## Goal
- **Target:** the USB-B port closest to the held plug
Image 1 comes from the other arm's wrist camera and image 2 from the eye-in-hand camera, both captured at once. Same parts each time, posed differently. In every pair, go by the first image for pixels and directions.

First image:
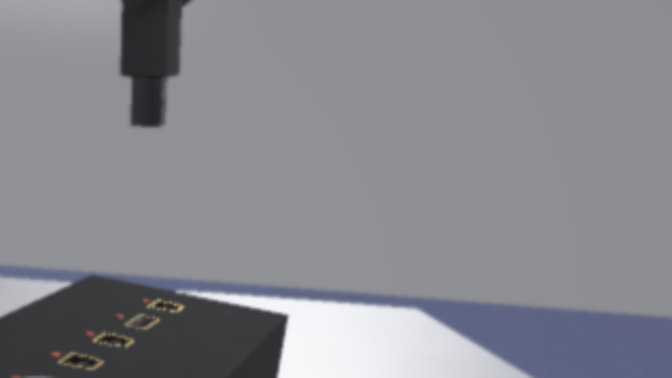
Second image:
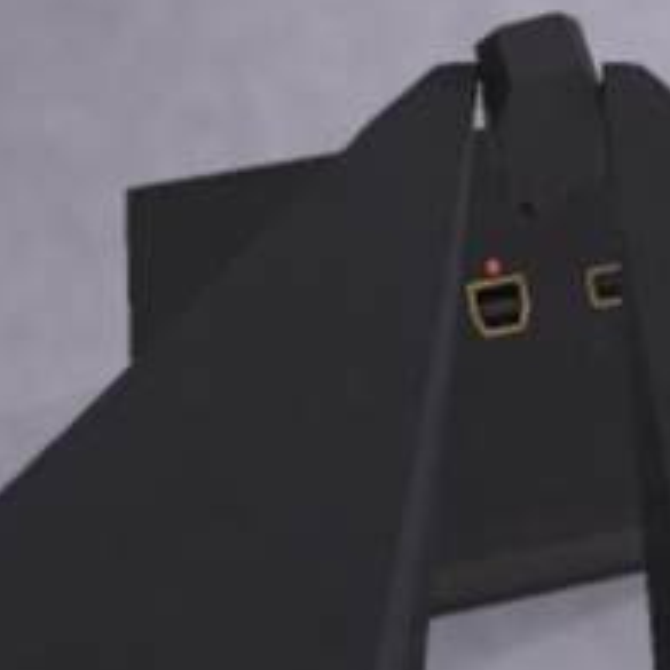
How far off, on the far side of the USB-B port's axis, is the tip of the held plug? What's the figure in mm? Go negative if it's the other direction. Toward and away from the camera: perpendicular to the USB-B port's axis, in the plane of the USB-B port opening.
5.7

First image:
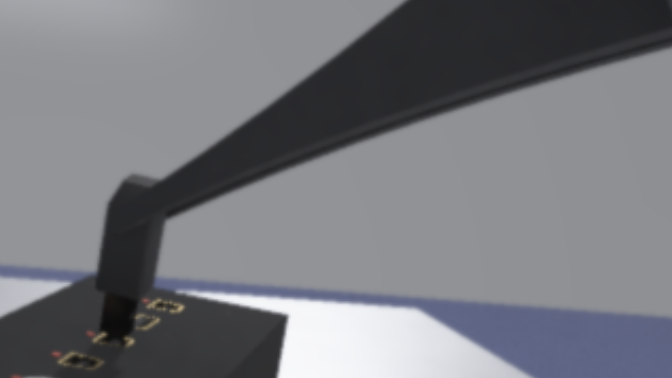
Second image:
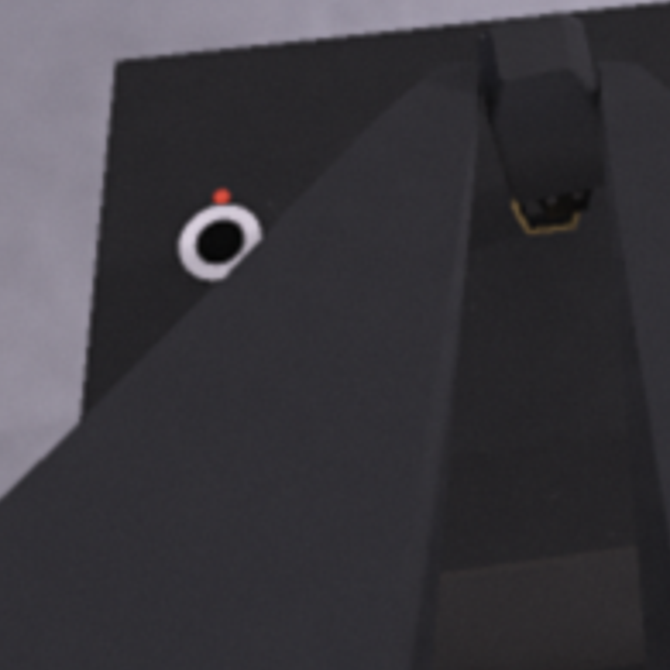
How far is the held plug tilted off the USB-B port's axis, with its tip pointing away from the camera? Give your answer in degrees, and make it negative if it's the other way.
7.9
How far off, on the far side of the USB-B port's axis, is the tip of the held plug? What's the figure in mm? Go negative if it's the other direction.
2.4

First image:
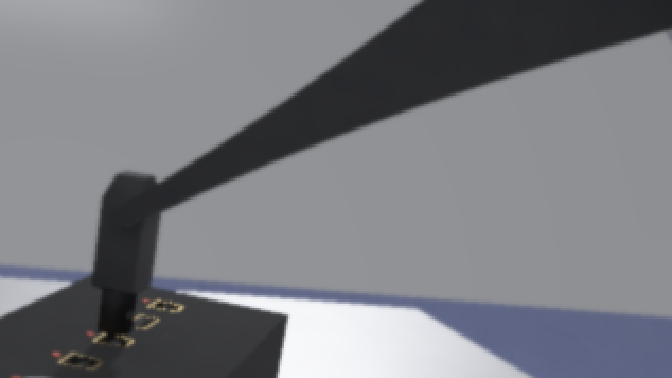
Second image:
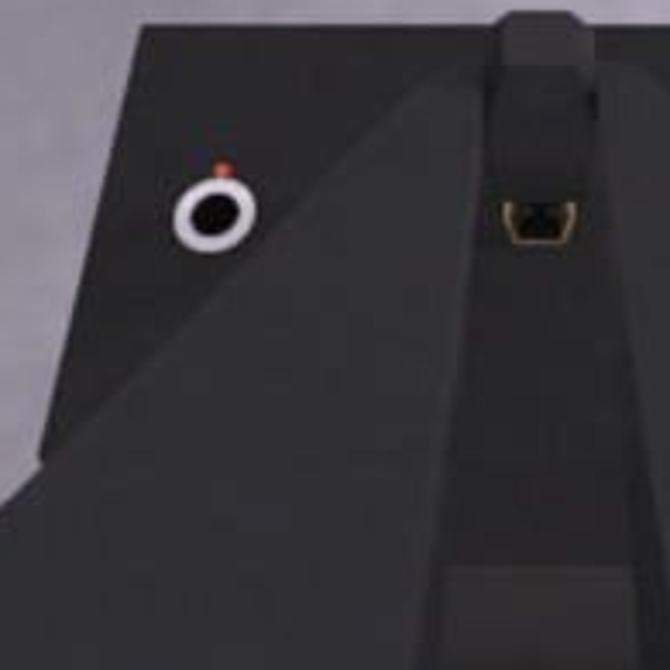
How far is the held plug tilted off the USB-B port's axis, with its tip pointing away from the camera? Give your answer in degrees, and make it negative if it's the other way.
0.0
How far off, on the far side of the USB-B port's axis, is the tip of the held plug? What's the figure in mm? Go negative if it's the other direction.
0.0

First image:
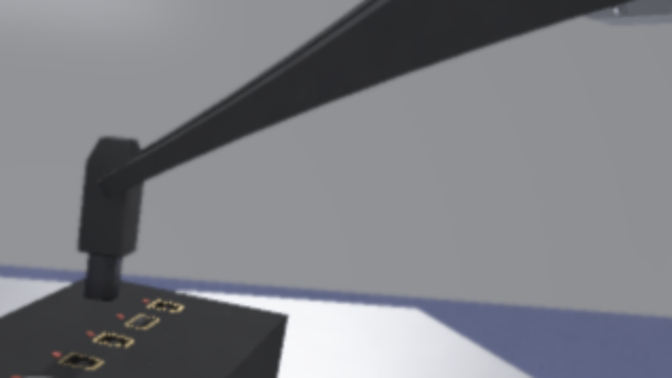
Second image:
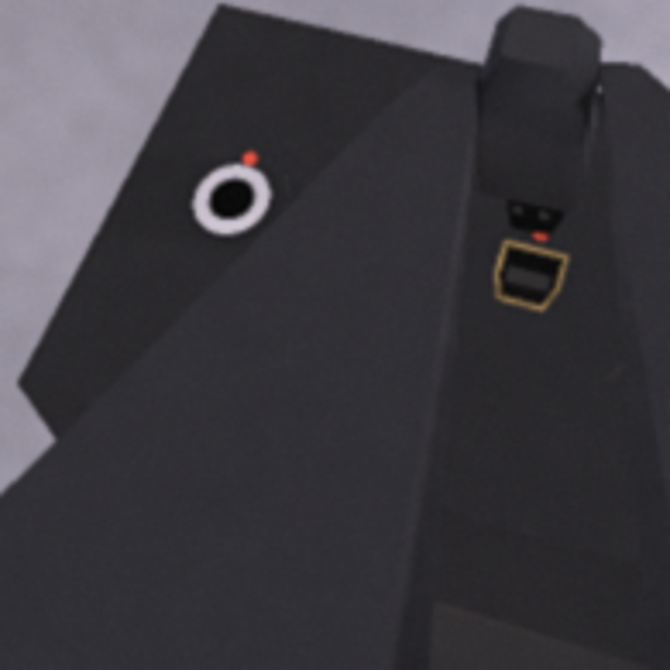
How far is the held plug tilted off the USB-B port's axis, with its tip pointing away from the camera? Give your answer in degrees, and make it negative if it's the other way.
-1.1
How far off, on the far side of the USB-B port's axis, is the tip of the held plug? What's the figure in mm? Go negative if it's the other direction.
1.3

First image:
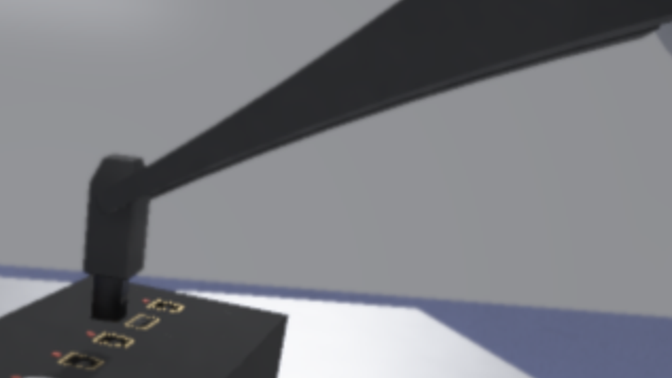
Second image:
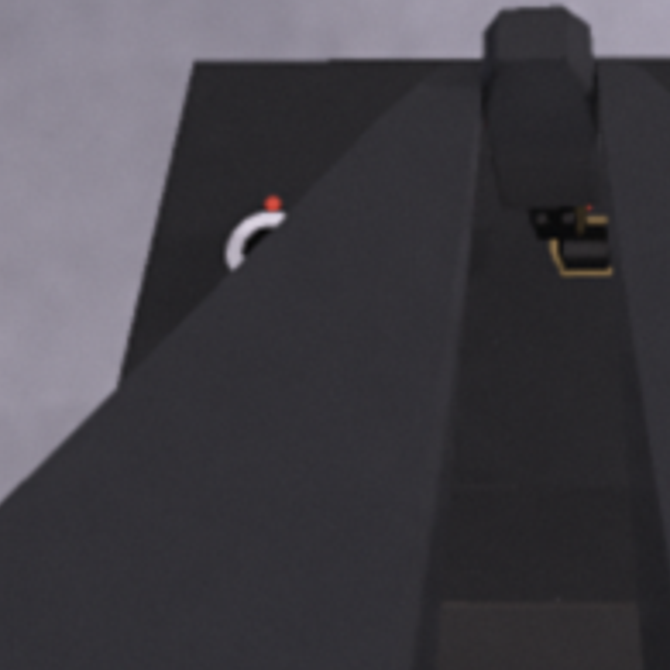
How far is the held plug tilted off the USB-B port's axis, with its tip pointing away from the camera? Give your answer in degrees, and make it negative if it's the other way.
1.9
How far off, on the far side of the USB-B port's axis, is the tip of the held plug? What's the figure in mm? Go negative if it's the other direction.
-3.2

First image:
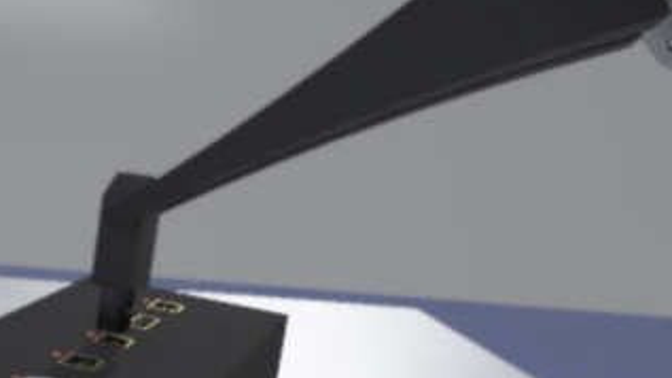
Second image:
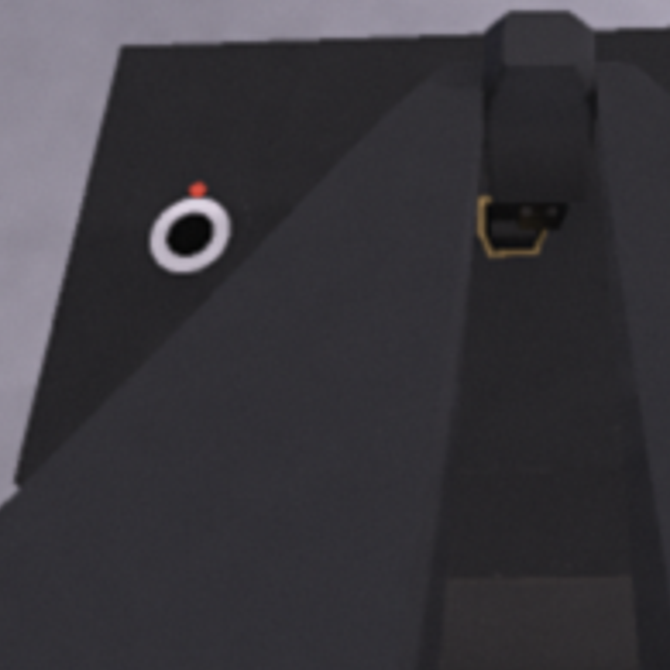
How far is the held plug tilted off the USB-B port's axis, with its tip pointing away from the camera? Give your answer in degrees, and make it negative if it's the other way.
-3.4
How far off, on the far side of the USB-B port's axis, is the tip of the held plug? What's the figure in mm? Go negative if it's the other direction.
4.1
